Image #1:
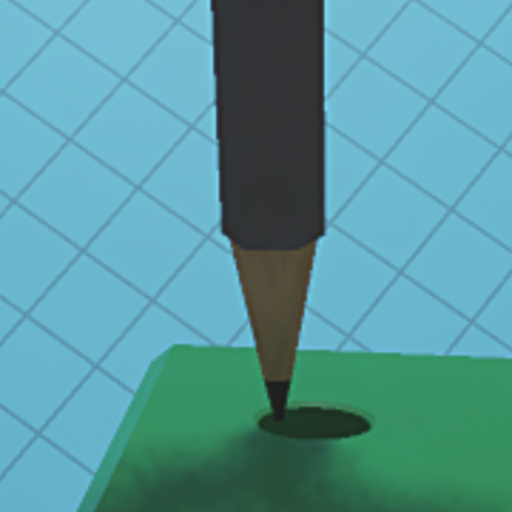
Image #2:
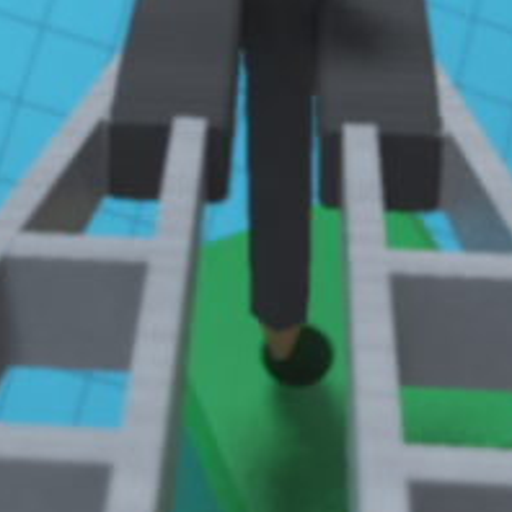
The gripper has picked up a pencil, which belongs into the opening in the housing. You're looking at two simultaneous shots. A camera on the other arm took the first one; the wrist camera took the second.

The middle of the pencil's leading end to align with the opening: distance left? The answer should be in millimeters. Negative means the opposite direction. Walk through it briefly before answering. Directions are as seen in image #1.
Leading end at x=278, y=419, opening at x=314, y=419
Gap along the axis ≈ 0.2 mm
Pushed straight in, it lands at x=278, y=422
Its miss has a component of 35.7 px left
Scale that way ≈ 14.04 px/mm
Offset = 35.7 / 14.04 = 2.5 mm
=> -2.5
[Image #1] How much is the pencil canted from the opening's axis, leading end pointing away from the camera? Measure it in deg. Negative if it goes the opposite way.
8
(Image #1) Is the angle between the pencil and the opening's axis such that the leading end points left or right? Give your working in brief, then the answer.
Leading end at x=278, y=419
20 mm back along its center line: x=271, y=141
If it were straight, that would be at x=283, y=132
The difference has a component of 11.4 px left
At about 15.29 px/mm, that's 11.4 / 15.29 = 0.7 mm
Its back end leans asin(0.7 / 20) = 2° that way, so its leading end points right
=> right
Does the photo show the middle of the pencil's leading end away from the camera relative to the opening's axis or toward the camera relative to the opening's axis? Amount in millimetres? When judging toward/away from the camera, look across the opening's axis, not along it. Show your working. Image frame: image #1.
Image #1: leading end at x=278, y=419, opening at x=314, y=419
Image #2: leading end at x=280, y=365, opening at x=297, y=352
Let g be the gap along the axis, d the offset away from image #1's camera, and s the offset to the right in image #1
s ≈ -2.5 mm
In image #1 it looks -0.1 mm out along the axis: 0.95 g + 0.32 d = -0.1
In image #2 it looks -1.3 mm out along the axis: 0.58 g + 0.74 d + 0.35 s = -1.3
Solving: g = 0.1 mm, d = -0.7 mm
=> 0.7 mm toward
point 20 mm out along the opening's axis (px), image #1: x=321, y=134
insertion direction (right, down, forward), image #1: [-0.04, 0.92, 0.39]
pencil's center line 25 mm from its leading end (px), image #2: x=280, y=245
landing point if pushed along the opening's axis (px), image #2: x=280, y=366
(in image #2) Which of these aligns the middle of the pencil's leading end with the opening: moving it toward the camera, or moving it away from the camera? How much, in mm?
1.8 mm away
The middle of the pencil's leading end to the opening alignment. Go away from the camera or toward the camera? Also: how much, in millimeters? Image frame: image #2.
1.8 mm away
